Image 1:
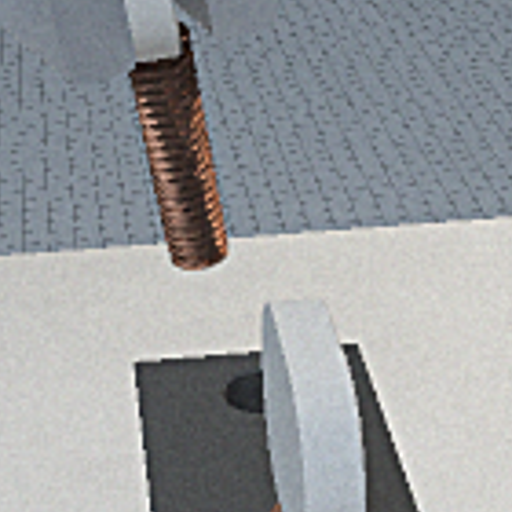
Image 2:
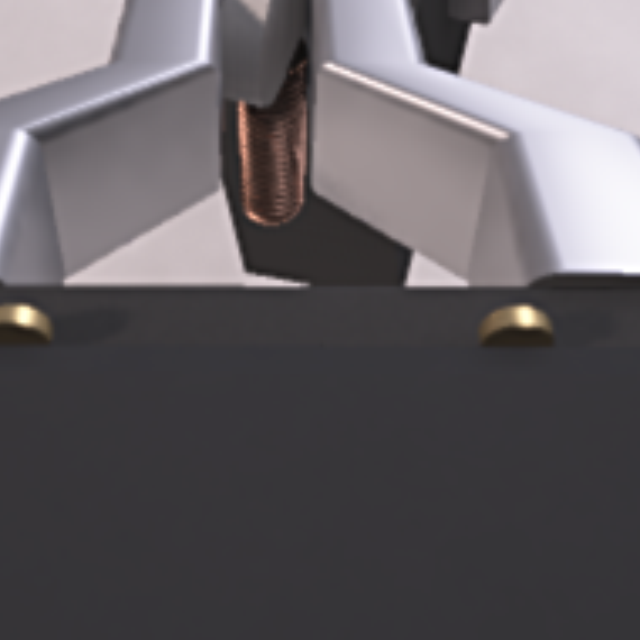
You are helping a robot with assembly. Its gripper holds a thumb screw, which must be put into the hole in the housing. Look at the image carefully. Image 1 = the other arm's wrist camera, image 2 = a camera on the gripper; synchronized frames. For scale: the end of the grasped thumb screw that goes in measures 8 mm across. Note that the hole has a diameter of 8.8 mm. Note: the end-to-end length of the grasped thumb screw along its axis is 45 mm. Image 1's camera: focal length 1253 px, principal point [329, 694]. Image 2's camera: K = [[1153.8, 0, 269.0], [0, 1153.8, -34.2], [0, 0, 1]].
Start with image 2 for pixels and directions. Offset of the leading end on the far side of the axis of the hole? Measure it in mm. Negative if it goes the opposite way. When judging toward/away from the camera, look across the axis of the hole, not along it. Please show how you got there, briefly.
Image 2: leading end at [271, 200], hole at [302, 61]
Image 1: leading end at [200, 255], hole at [262, 389]
Let g be the gap along the axis, d the offset away from image 2's camera, and s the offset to the right in image 2
s ≈ -7.5 mm
In image 2 it looks -16.8 mm out along the axis: 0.7 g + 0.71 d + 0.02 s = -16.8
In image 1 it looks 16.9 mm out along the axis: 0.85 g - 0.45 d - 0.27 s = 16.9
Solving: g = 3.3 mm, d = -26.7 mm
So: -26.7
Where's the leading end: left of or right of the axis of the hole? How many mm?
7.5 mm left
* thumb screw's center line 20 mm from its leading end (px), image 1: [167, 97]
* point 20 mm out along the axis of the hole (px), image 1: [256, 221]
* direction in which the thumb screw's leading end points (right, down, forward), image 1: [0.11, 0.65, 0.75]
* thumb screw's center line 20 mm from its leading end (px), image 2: [272, 92]
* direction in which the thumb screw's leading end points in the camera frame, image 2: [0.00, 0.76, 0.65]
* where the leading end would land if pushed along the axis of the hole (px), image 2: [274, 216]
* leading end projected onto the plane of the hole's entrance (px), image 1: [201, 279]
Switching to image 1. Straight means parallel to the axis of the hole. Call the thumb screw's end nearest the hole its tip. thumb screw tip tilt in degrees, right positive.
7
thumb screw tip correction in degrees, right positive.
-7
